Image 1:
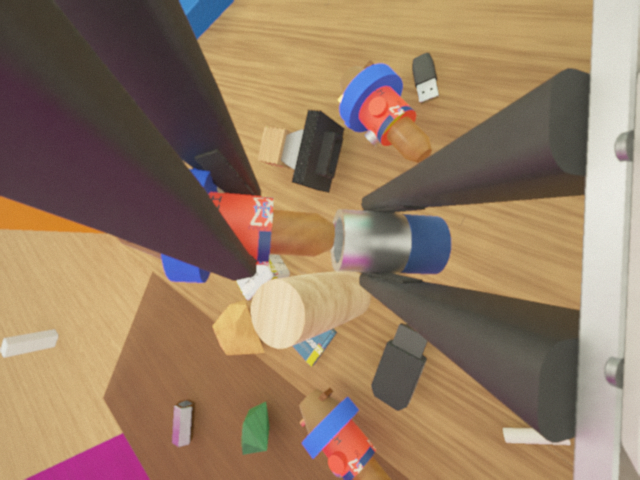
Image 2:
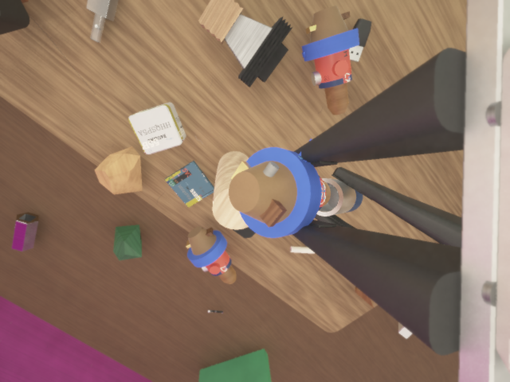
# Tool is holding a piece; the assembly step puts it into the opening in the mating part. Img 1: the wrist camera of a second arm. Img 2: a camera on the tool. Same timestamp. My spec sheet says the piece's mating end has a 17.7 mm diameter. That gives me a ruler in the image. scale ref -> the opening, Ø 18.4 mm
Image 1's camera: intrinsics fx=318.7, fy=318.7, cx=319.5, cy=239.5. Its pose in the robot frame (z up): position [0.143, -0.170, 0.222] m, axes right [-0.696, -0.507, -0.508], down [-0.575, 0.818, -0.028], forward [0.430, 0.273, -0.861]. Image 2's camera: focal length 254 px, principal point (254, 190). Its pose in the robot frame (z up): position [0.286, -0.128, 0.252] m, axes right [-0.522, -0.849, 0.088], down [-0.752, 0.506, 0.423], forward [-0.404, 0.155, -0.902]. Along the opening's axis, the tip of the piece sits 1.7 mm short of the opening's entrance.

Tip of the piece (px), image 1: (332, 236)
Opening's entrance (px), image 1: (337, 240)
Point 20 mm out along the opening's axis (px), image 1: (287, 237)
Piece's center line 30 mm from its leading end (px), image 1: (256, 230)
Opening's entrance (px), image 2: (324, 197)
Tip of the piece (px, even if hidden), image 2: (321, 193)
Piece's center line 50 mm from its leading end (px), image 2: (279, 192)
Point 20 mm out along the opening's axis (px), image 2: (310, 198)
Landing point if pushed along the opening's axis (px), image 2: (322, 193)
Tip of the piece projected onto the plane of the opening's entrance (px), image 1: (336, 236)
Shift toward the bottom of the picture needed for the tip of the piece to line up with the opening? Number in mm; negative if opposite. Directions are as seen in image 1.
+1
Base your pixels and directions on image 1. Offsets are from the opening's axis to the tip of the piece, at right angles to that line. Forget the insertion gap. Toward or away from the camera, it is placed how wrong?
Too far away from the camera
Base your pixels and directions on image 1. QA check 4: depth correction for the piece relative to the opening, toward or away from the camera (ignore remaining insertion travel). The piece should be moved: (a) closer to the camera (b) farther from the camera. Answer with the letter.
a
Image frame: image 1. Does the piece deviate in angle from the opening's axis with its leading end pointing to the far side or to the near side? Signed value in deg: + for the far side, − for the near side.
-1
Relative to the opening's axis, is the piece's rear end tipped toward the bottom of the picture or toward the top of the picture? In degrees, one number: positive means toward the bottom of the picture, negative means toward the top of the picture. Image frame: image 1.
-1
